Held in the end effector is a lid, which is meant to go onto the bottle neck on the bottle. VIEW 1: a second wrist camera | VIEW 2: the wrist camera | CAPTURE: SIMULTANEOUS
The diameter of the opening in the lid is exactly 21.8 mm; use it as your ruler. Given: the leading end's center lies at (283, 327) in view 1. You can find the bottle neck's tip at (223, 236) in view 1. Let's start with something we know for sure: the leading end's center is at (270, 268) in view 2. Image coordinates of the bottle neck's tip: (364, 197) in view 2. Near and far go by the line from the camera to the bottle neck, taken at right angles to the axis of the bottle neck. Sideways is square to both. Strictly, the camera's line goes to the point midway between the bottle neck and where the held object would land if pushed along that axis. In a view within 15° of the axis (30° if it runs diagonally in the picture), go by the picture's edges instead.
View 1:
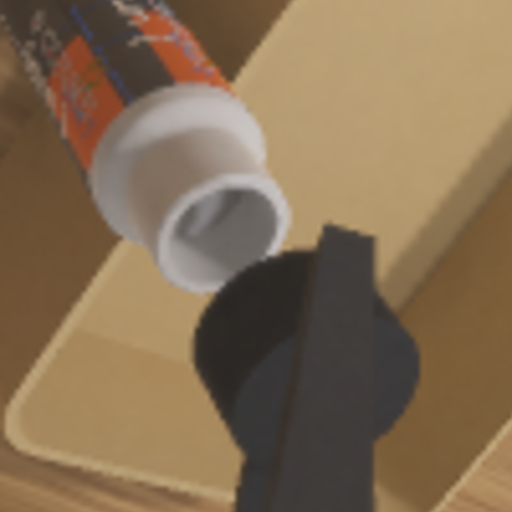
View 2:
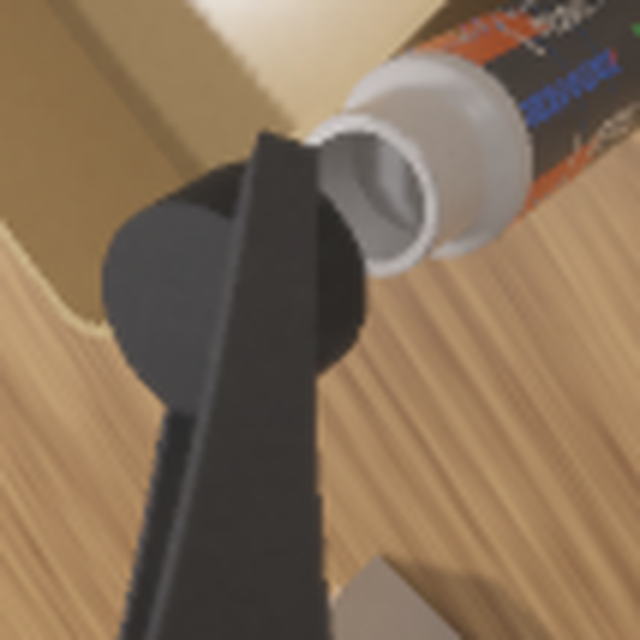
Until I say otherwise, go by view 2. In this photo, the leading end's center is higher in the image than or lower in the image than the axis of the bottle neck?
Lower
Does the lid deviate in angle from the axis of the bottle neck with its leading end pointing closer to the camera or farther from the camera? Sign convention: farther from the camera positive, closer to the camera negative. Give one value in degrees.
1
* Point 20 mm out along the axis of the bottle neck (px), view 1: (284, 327)
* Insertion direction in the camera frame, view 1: [-0.50, -0.53, 0.68]
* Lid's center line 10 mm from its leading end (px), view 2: (218, 304)
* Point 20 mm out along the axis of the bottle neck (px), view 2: (270, 254)
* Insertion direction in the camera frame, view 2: [0.47, -0.23, 0.85]
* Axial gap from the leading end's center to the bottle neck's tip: 21.0 mm
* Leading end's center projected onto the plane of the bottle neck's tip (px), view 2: (368, 207)
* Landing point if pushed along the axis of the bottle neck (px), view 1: (219, 230)
